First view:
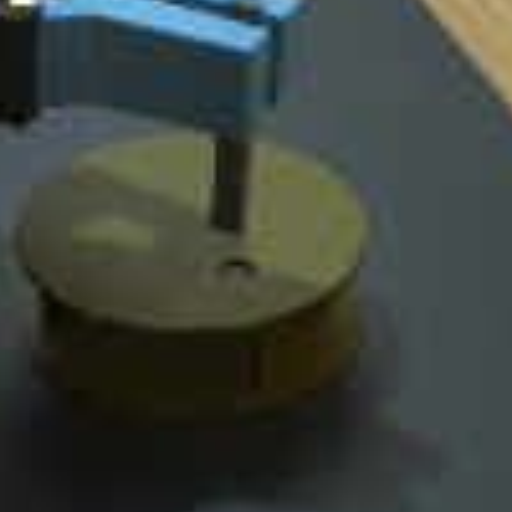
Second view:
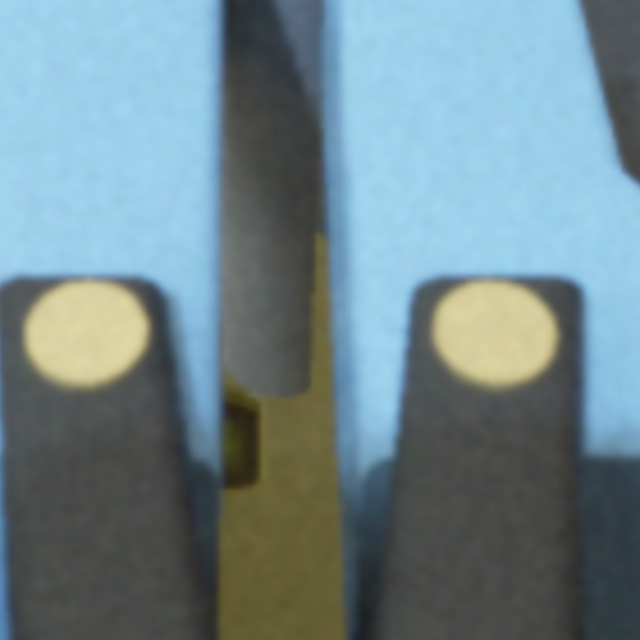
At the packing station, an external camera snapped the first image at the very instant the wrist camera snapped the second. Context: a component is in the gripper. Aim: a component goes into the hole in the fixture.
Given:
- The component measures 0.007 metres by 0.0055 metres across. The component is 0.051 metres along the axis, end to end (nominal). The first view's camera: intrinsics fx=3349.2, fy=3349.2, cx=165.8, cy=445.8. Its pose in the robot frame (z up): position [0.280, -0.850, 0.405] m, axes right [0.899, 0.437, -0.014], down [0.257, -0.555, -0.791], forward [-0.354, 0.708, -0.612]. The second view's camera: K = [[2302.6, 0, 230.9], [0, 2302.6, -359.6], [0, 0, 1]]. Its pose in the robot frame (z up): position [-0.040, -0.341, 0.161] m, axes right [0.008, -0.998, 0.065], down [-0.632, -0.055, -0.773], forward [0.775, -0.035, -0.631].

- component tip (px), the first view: (227, 227)
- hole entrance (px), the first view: (236, 269)
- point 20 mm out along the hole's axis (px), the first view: (236, 186)
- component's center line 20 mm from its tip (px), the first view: (234, 140)
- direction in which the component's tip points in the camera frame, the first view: [-0.05, 0.81, 0.58]
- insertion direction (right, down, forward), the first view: [0.01, 0.79, 0.61]
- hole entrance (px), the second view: (228, 436)
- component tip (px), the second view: (278, 350)
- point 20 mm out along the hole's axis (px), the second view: (249, 255)
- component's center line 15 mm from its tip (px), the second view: (281, 195)
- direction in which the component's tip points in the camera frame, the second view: [0.00, 0.80, 0.60]
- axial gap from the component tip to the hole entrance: 11 mm
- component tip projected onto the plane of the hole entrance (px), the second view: (265, 449)
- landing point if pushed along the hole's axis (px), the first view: (227, 275)
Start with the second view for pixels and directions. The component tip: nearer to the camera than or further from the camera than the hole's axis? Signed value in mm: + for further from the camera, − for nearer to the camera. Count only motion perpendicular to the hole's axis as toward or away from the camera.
-1
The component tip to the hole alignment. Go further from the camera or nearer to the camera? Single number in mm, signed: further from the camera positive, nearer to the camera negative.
1
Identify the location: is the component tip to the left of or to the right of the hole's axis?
right
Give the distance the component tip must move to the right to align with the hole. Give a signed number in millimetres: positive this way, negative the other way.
-3
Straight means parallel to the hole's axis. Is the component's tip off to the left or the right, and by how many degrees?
The right, 4°
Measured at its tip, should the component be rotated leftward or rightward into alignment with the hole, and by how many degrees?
Leftward, 4°
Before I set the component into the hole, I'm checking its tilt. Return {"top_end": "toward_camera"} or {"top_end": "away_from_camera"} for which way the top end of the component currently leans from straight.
{"top_end": "away_from_camera"}
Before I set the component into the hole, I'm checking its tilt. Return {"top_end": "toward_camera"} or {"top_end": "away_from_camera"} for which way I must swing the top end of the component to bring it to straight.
{"top_end": "toward_camera"}
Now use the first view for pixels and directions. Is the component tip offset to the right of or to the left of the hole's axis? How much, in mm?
left, 2 mm
